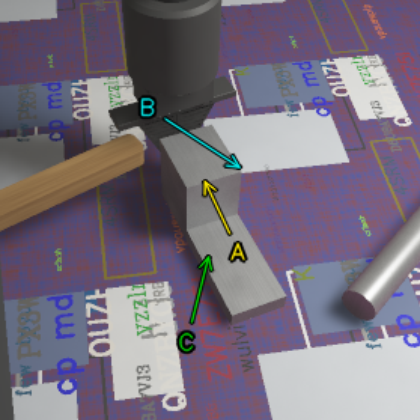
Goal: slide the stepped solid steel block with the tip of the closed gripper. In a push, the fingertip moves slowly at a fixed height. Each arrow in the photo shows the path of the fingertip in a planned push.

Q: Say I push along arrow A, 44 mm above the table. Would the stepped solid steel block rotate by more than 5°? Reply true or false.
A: false

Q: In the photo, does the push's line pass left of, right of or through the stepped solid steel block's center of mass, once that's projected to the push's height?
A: Through it

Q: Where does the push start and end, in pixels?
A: From (229, 233) to (205, 181)
